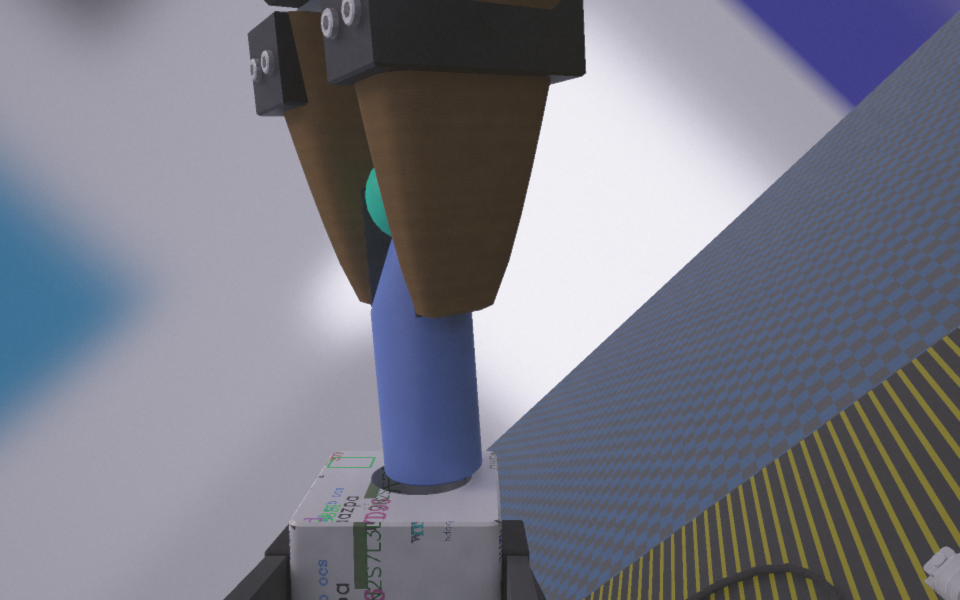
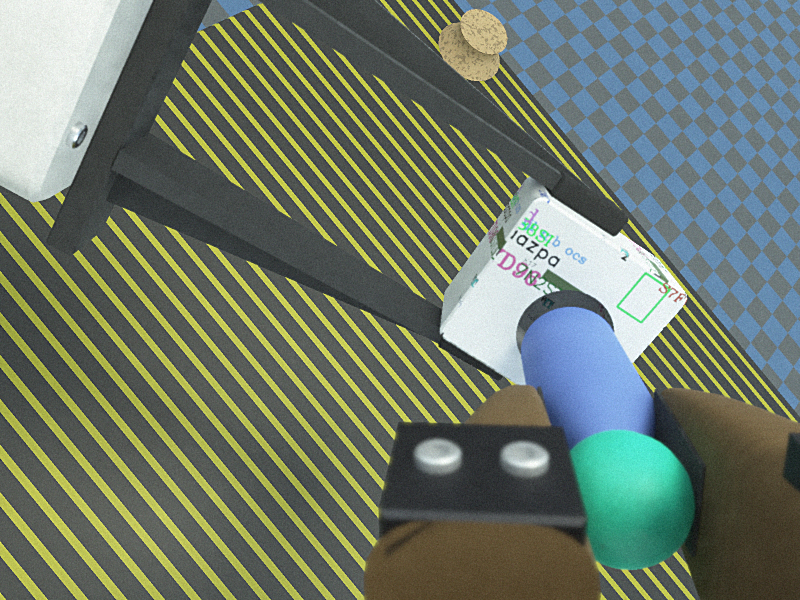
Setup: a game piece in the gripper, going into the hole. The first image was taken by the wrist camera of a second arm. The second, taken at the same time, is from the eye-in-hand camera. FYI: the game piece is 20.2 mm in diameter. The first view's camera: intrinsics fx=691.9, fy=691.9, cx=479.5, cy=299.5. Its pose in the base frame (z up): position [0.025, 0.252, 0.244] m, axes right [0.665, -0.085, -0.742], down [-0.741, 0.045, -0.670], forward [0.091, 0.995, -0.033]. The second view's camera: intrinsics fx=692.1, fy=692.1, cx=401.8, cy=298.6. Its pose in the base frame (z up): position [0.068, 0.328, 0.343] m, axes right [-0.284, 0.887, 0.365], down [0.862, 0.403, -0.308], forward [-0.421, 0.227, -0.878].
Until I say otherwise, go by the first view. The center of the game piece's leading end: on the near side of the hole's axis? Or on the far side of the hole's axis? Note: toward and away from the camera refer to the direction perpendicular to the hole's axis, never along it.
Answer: Far side
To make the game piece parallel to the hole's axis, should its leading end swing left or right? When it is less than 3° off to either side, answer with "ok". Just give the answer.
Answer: Left
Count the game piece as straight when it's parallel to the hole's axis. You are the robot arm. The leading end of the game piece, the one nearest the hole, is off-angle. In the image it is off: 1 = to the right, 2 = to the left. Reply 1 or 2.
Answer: 1
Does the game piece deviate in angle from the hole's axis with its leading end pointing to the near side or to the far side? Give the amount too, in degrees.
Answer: Far side, 2.1°
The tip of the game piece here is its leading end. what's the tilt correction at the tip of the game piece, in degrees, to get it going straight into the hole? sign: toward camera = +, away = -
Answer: +2.1°
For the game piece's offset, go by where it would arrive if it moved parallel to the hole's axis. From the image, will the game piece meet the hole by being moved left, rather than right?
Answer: Yes
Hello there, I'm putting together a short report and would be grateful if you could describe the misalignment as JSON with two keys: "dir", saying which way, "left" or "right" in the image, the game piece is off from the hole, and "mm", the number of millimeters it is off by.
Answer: {"dir": "right", "mm": 2.5}
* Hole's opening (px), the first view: [421, 475]
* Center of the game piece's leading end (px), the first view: [434, 466]
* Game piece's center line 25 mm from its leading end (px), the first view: [424, 348]
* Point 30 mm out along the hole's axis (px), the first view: [420, 329]
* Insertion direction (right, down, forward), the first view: [0.00, 0.99, 0.11]
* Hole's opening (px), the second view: [564, 335]
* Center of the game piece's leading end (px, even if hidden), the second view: [568, 351]
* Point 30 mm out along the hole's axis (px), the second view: [585, 406]
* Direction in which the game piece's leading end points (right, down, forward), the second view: [0.10, -0.28, 0.95]
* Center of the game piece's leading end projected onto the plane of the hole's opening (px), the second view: [568, 349]
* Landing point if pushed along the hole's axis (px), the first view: [434, 470]
